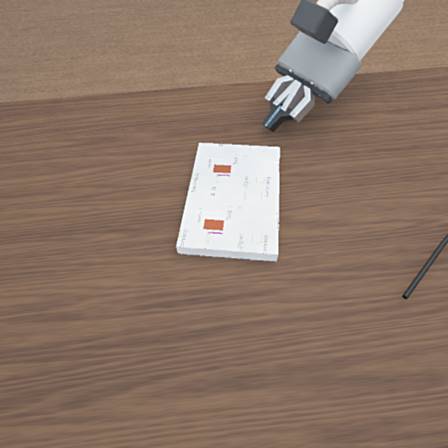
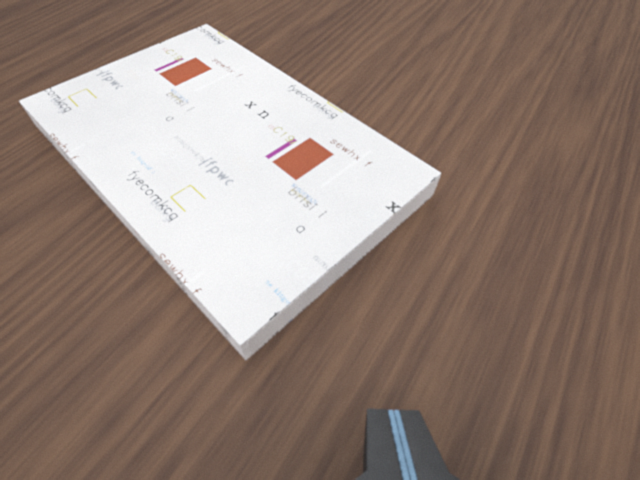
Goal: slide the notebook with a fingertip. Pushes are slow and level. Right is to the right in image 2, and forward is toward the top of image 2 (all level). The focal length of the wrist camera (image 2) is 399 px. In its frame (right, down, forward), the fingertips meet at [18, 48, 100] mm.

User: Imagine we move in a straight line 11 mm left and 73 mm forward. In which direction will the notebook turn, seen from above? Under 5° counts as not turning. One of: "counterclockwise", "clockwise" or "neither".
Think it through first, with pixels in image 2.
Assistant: The push goes from [391, 430] to [340, 206].
In image 2, it goes mostly up.
The center of mass is at [220, 147].
The push's line passes right of the center of mass.
Pushing up, right of the center of mass, turns it counterclockwise.
Answer: counterclockwise

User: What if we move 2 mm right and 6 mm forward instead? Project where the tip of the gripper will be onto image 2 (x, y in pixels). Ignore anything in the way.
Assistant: [396, 405]

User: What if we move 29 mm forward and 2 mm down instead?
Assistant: [380, 326]
